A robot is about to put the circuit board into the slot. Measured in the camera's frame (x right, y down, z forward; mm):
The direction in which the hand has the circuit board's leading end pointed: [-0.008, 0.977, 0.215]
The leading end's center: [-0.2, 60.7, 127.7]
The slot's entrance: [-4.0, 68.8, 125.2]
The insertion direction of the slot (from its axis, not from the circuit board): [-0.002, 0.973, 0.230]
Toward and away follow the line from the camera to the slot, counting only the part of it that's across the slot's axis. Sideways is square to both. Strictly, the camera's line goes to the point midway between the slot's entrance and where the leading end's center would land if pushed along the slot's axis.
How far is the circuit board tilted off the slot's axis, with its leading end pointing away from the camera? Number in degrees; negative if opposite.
-1

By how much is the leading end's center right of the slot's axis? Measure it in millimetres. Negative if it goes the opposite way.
3.9

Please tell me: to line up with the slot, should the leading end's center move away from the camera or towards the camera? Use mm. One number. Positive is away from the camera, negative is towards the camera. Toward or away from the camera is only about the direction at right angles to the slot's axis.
-4.2
